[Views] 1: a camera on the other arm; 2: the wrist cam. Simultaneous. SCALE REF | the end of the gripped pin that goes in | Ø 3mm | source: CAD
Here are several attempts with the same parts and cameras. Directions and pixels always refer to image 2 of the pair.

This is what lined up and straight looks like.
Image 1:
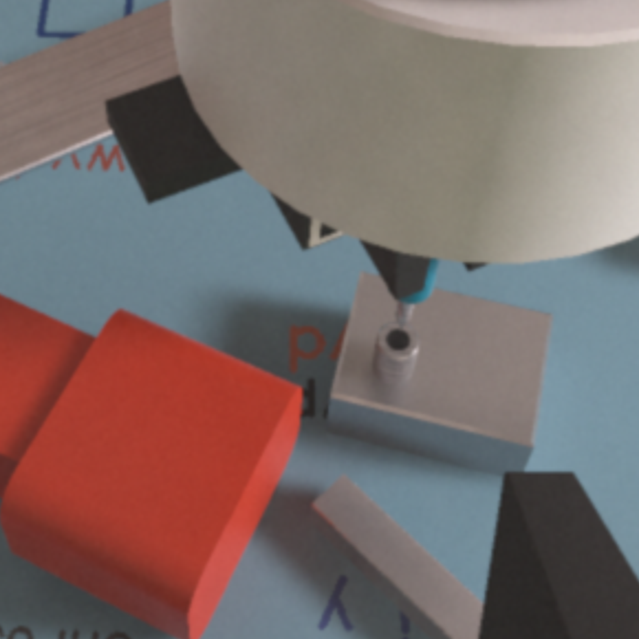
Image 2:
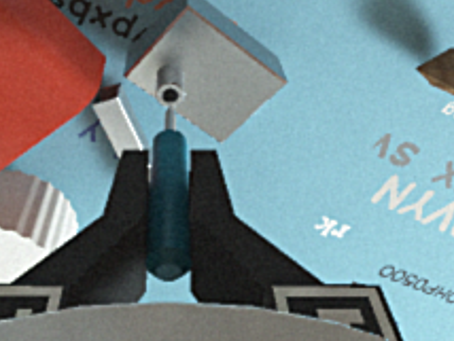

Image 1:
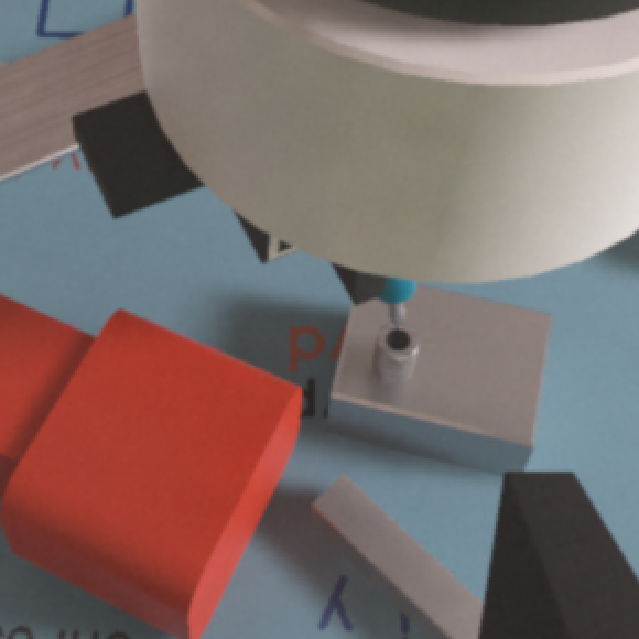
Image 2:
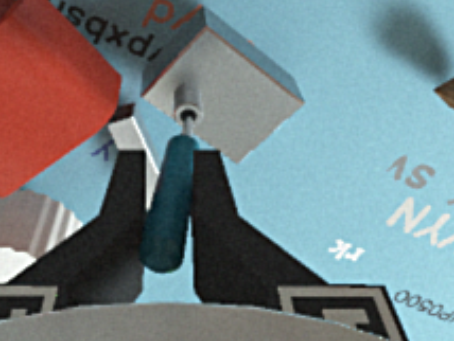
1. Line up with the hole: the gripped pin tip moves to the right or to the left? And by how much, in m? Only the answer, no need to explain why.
0.0006 m left
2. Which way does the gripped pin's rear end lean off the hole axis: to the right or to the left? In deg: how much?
7.3 degrees left
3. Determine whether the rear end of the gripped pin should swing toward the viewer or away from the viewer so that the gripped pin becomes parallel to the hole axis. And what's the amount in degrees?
4.5 degrees away
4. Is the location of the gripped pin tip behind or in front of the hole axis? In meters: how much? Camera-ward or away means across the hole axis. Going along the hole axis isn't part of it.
0.0013 m in front
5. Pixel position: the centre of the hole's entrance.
(188, 116)

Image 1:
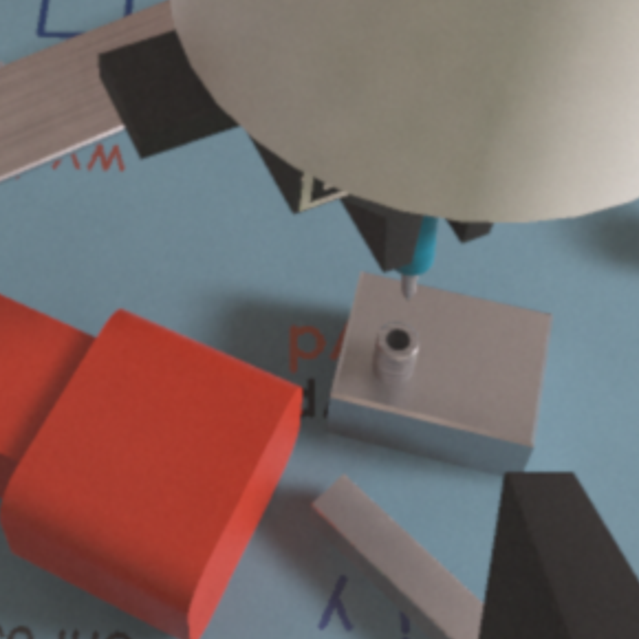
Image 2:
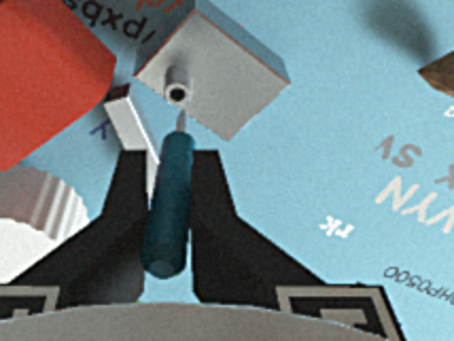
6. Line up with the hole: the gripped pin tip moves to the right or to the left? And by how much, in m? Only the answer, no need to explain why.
0.0020 m left
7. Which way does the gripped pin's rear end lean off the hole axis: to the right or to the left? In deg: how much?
3.9 degrees left
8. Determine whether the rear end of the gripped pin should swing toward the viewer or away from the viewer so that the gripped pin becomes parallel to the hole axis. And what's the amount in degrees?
1.3 degrees away
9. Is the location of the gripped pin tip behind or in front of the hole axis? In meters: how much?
0.0021 m in front
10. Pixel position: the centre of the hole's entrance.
(177, 94)

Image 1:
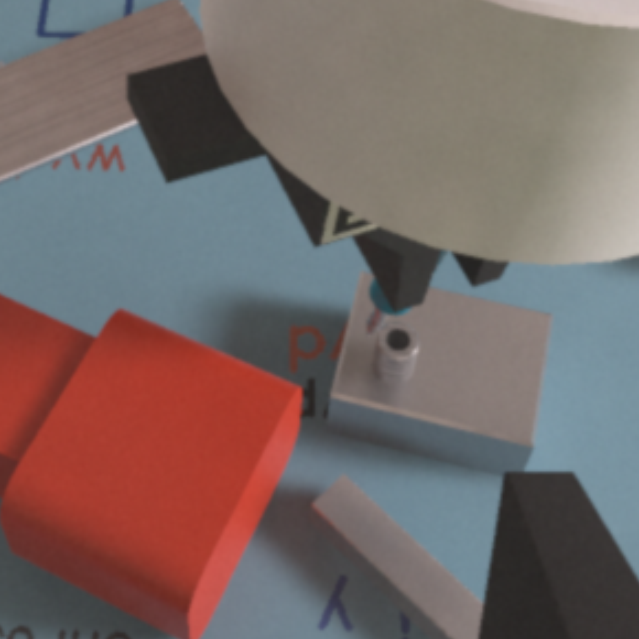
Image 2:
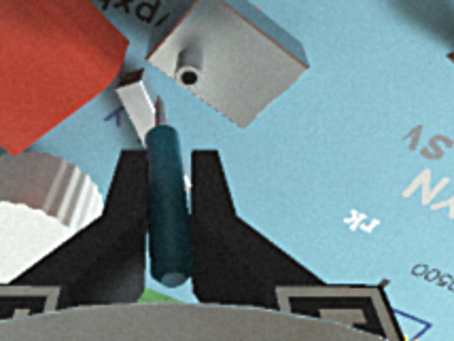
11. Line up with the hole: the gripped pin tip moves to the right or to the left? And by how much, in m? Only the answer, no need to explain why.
0.0079 m right
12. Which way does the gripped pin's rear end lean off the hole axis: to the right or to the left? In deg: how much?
9.6 degrees right
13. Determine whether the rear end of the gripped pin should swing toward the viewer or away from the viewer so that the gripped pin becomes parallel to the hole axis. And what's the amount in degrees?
4.9 degrees toward
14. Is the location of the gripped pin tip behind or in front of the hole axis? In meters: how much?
0.0017 m behind
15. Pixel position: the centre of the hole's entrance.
(189, 77)

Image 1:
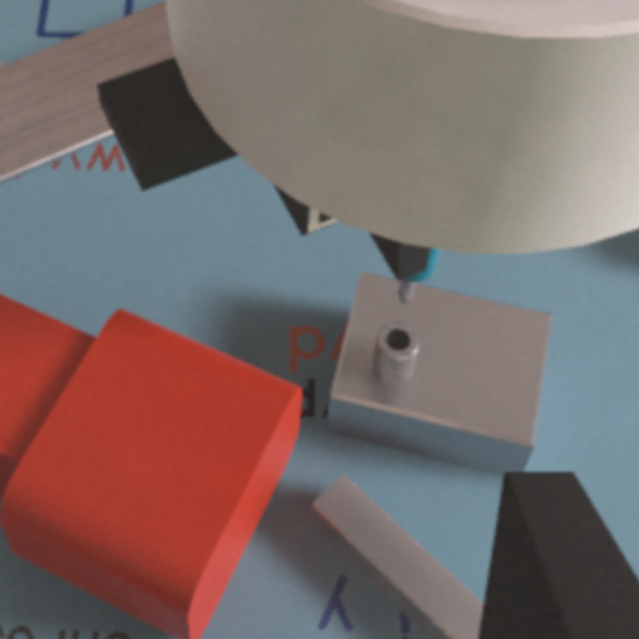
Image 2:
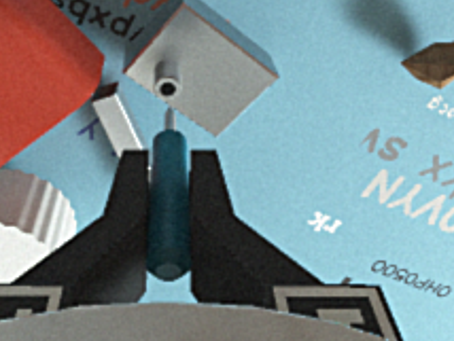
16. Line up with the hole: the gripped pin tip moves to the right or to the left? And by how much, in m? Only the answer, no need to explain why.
0.0006 m left
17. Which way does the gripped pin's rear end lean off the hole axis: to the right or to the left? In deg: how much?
1.2 degrees left
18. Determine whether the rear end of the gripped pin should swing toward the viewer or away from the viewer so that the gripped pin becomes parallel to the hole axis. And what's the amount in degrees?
1.7 degrees toward
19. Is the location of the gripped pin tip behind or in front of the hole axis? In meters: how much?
0.0014 m in front
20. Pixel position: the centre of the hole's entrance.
(167, 89)
